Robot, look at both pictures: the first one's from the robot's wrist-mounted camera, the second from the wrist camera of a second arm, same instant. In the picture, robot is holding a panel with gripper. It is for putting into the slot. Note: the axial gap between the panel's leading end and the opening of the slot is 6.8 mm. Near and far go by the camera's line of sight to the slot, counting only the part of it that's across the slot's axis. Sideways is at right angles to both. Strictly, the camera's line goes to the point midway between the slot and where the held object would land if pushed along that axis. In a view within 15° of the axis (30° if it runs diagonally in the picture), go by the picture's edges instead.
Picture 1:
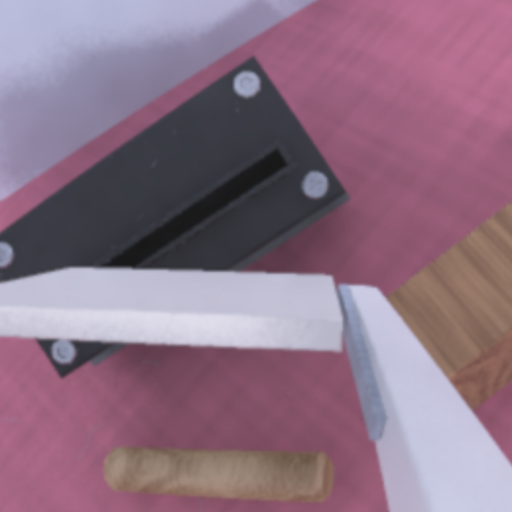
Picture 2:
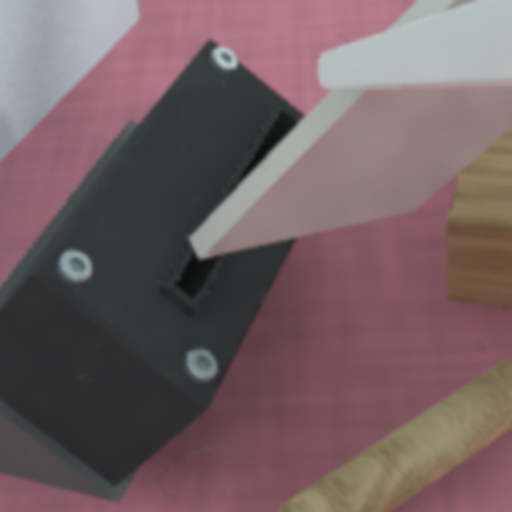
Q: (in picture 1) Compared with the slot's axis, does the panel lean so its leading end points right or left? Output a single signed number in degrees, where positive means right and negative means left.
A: 1

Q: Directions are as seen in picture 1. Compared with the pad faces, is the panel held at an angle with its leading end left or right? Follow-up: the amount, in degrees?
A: 11° right

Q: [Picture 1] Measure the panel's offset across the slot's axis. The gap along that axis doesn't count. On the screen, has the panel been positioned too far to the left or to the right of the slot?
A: It has been positioned too far to the right.

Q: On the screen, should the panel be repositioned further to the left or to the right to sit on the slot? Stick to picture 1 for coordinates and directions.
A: It should be repositioned further to the left.

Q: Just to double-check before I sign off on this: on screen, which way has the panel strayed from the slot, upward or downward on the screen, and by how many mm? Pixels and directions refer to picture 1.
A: Downward, 12 mm

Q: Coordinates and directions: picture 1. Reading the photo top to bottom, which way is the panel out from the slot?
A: Toward the bottom

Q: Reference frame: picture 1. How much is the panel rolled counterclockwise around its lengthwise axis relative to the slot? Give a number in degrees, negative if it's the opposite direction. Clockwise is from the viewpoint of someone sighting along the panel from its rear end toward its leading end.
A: -35
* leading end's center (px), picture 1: (198, 280)
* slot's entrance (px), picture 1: (175, 228)
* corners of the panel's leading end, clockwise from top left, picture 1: (71, 267), (331, 275), (330, 294), (71, 286)
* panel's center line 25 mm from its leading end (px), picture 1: (181, 290)
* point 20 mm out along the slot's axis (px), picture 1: (161, 229)
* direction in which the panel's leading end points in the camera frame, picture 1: [0.18, -0.12, 0.98]
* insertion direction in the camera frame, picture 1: [0.16, -0.12, 0.98]
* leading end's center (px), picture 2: (309, 224)
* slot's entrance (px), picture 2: (242, 196)
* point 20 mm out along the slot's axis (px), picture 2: (296, 141)
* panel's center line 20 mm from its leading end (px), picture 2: (366, 170)
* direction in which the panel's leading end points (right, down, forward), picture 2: [-0.51, 0.54, 0.67]
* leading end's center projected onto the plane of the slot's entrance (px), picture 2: (291, 241)
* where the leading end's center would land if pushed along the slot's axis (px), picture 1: (201, 278)
